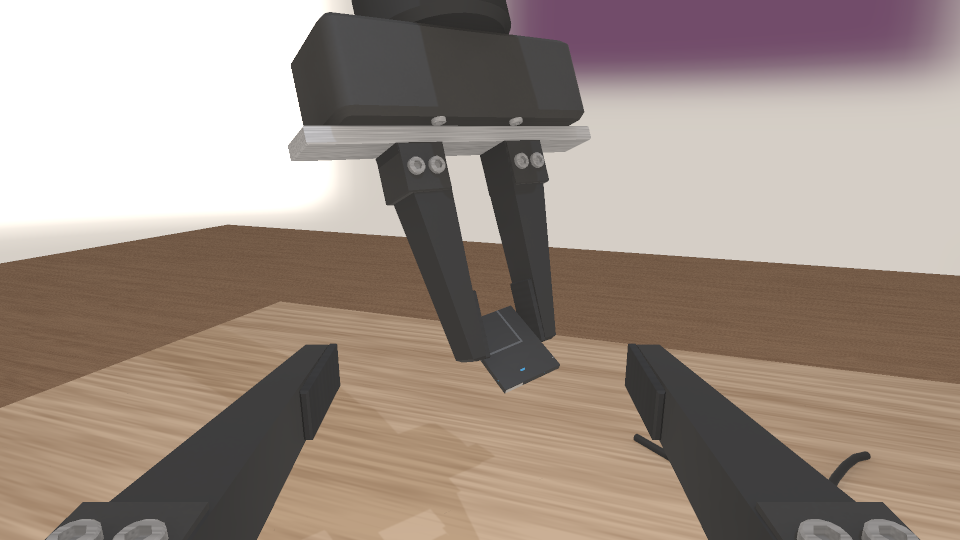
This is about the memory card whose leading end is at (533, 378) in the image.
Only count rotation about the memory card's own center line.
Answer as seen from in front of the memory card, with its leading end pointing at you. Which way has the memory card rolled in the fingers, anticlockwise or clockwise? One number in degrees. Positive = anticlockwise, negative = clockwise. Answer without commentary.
+10.0

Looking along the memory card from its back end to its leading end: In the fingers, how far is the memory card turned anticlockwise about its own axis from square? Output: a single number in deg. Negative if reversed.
-10.0

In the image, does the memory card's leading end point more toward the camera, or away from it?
toward

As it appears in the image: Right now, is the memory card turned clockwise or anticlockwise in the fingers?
anticlockwise

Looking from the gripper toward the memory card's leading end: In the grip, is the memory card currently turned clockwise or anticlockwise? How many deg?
clockwise, 10.0°
